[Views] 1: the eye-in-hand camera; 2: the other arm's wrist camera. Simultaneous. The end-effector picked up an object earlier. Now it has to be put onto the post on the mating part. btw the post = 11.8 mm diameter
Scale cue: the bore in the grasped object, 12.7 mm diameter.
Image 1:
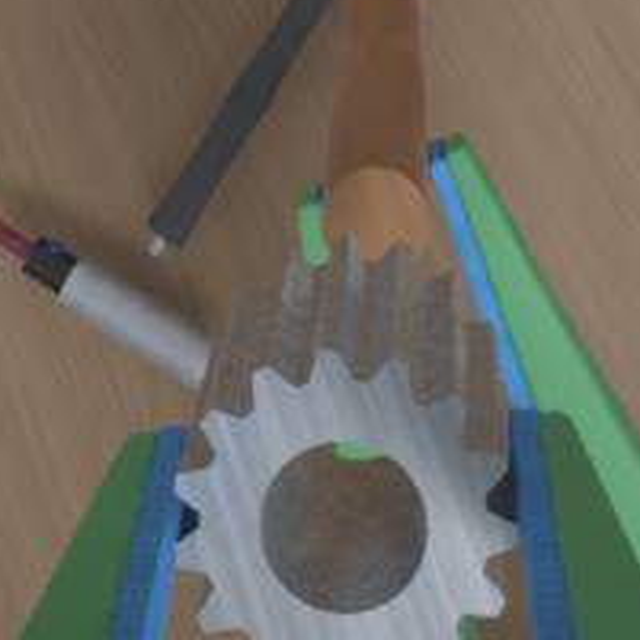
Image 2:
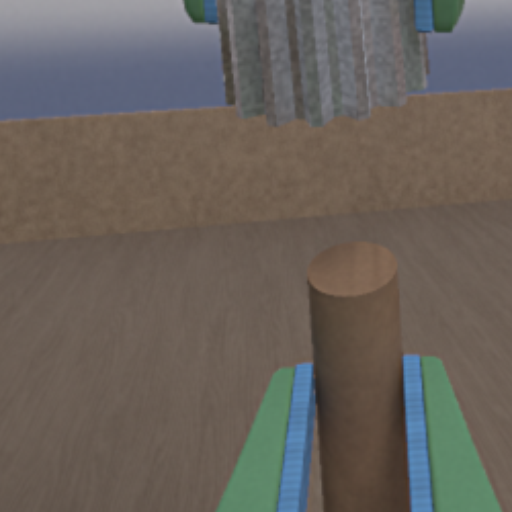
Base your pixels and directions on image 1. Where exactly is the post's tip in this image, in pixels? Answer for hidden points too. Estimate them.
(375, 223)
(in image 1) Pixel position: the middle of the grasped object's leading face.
(356, 384)
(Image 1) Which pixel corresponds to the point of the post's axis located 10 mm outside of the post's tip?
(373, 278)
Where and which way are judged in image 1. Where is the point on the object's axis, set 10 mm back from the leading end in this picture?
(348, 468)
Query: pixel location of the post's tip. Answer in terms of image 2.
(352, 267)
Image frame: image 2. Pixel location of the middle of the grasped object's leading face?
(328, 83)
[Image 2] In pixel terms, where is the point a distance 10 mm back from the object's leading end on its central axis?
(321, 7)
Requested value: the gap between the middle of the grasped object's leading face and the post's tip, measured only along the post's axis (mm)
24.6
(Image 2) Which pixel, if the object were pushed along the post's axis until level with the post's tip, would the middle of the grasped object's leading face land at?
(341, 270)
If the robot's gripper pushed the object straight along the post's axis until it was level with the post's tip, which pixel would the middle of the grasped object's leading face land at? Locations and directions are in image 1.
(364, 231)
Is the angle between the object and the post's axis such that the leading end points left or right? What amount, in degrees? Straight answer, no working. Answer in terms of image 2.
1° right
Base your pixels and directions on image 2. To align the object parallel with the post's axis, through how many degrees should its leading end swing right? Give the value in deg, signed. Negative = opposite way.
-1
